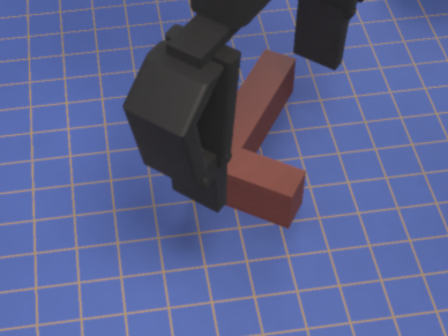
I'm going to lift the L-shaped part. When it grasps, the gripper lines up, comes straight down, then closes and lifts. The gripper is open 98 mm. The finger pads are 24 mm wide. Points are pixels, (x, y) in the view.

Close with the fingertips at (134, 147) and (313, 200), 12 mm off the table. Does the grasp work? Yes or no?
Yes
